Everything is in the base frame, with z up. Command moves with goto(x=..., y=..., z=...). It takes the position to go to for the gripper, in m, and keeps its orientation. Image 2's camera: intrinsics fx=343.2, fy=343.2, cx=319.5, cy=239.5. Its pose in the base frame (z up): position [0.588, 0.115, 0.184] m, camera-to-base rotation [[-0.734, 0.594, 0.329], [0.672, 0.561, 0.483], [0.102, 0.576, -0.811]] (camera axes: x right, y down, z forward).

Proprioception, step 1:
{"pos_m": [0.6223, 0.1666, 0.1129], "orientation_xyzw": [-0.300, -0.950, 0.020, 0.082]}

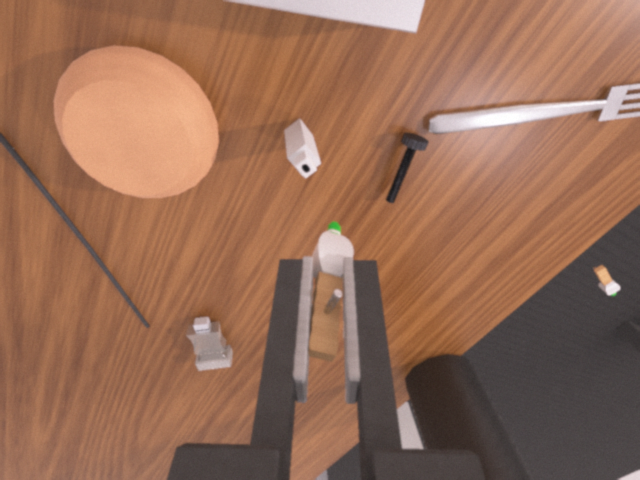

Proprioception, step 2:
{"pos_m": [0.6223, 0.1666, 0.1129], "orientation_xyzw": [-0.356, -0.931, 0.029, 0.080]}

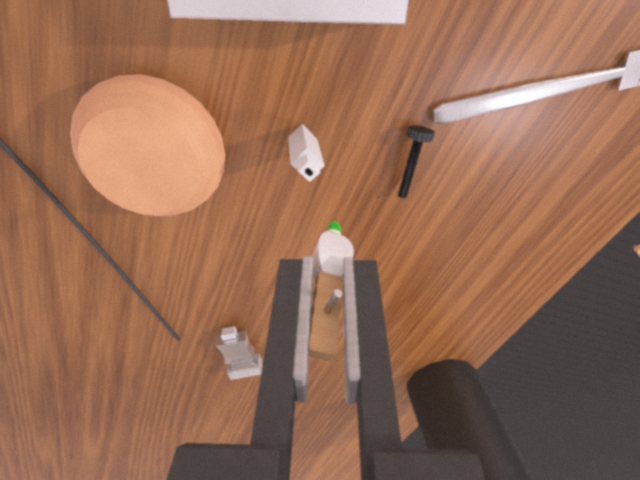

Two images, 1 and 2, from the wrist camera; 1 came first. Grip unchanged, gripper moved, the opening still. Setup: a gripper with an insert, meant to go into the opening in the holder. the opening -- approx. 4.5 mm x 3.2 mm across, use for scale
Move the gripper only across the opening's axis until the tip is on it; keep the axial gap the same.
goto(x=0.6286, y=0.1669, z=0.1129)
